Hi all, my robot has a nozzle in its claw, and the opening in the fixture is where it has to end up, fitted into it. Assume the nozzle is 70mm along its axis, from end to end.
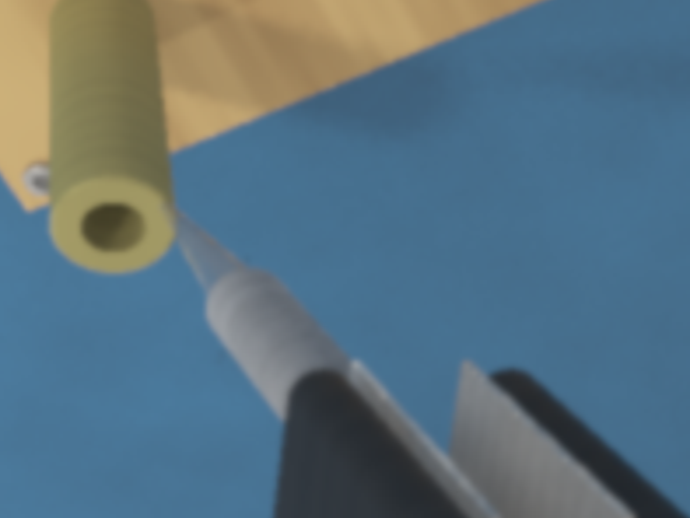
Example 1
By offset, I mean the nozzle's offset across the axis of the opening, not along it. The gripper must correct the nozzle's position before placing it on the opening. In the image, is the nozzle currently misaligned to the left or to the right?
To the right

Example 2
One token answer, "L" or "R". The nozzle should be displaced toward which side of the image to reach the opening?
L

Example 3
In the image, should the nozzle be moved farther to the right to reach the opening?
No

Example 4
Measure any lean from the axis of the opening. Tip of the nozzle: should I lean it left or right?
Right.

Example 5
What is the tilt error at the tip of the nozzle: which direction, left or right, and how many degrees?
Left, 14°

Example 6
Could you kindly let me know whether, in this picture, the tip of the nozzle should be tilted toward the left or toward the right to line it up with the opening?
The tip should be tilted toward the right.

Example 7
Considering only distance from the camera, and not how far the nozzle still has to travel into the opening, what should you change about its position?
Move it farther from the camera

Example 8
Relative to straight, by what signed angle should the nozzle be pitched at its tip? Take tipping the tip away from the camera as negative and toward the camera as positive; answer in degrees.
+15°

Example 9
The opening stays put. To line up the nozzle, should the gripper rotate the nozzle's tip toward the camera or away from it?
Rotate the tip 15° toward the camera.

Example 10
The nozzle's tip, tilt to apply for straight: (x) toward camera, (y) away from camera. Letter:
x
